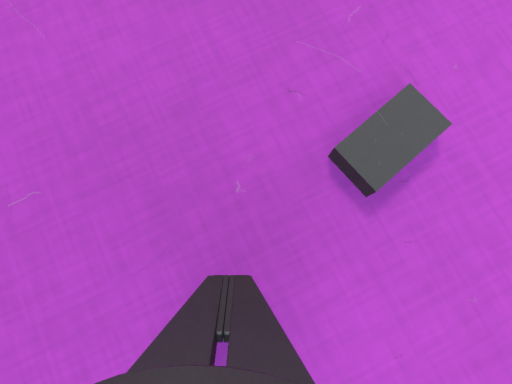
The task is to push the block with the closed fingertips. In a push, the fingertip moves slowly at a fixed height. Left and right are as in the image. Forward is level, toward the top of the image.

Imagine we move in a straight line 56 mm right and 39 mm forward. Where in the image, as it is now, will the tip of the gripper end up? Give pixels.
(376, 174)

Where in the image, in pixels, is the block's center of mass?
(387, 140)

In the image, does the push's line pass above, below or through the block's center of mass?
Below it

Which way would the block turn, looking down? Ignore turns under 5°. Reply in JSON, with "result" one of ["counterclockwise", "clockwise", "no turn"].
{"result": "counterclockwise"}
